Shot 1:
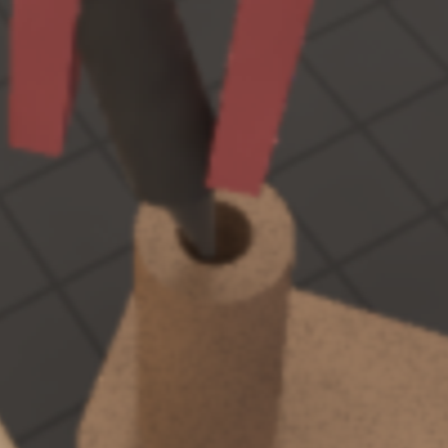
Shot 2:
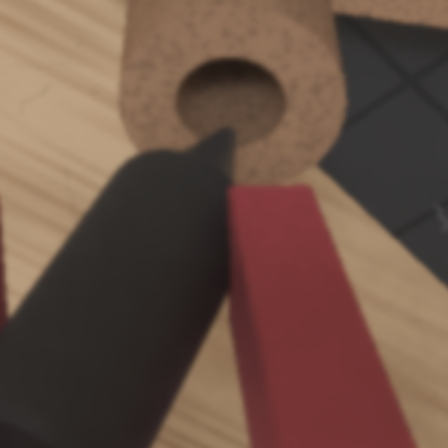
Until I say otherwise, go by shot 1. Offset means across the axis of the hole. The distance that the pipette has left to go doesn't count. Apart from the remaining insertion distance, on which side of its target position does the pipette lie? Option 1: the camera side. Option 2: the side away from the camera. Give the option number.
1
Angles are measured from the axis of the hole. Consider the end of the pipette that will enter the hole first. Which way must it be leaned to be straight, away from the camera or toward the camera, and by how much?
Away from the camera, 9°
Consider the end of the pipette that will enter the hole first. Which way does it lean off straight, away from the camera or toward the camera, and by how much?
Toward the camera, 9°
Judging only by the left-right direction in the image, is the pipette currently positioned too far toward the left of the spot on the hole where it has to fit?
Yes
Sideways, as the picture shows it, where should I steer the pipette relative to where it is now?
Further right
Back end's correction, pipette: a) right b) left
a
